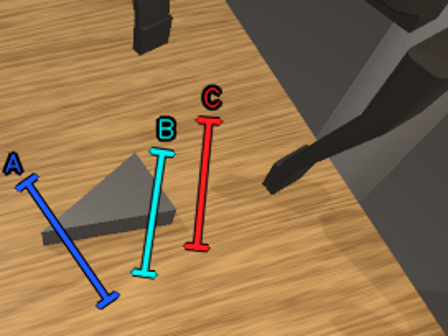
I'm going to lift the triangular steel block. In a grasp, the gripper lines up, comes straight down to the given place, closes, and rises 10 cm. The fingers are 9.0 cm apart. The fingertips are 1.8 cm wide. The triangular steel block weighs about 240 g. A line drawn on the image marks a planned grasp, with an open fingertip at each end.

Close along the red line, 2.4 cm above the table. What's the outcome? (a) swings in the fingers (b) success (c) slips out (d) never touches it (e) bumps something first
d
